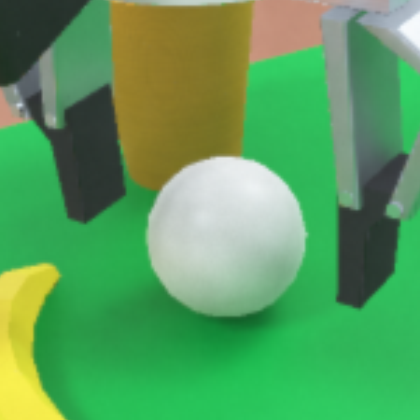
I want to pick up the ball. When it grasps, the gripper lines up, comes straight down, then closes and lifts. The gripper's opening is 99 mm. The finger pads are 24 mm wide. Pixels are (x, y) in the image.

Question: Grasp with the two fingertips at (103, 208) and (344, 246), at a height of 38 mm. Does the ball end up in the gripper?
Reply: Yes.
